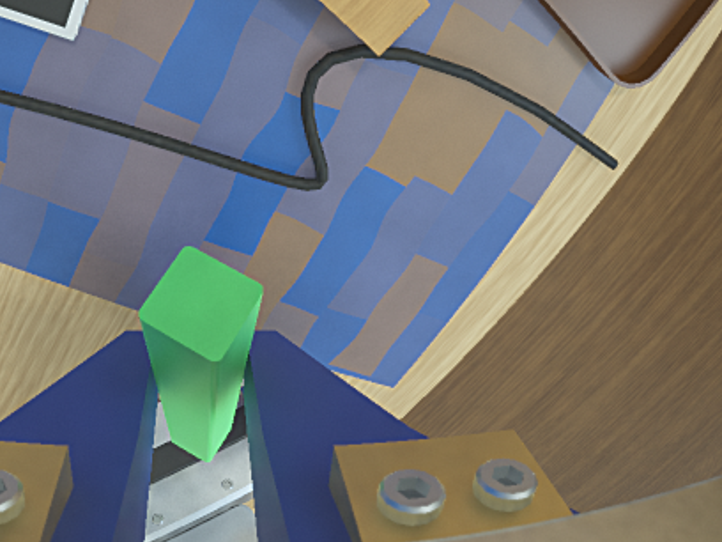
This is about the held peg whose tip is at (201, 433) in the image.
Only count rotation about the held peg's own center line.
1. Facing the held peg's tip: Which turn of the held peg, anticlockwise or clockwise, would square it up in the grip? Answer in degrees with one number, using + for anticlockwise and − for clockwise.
-32
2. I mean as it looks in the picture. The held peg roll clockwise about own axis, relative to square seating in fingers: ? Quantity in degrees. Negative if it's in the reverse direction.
32
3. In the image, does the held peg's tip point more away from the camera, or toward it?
away
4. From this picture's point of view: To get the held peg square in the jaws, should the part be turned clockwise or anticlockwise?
anticlockwise
